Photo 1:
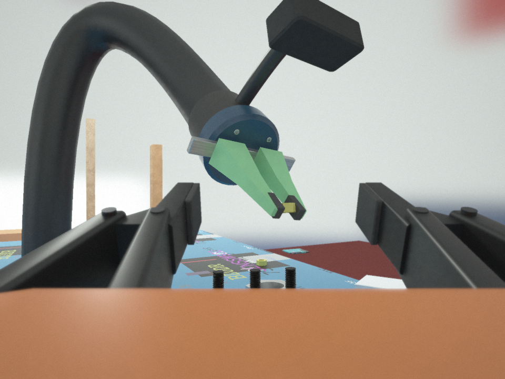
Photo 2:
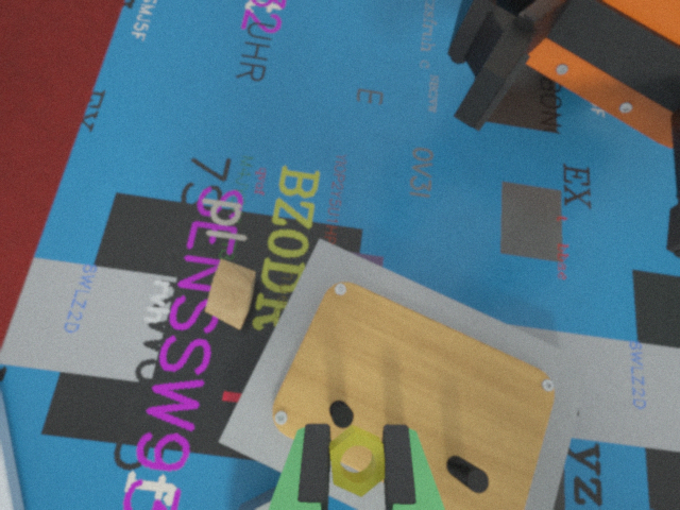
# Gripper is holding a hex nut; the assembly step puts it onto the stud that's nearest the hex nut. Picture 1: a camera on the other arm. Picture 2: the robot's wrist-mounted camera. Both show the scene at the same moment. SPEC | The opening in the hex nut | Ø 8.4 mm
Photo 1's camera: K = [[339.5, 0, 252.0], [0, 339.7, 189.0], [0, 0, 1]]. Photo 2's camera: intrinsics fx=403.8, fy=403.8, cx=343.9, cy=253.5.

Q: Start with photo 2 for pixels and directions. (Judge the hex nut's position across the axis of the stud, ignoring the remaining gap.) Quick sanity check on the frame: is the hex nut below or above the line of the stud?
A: Below
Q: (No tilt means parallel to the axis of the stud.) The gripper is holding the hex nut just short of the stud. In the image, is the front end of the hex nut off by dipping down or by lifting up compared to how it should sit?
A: up
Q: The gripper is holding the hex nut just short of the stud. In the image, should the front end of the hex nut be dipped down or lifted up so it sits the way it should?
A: down
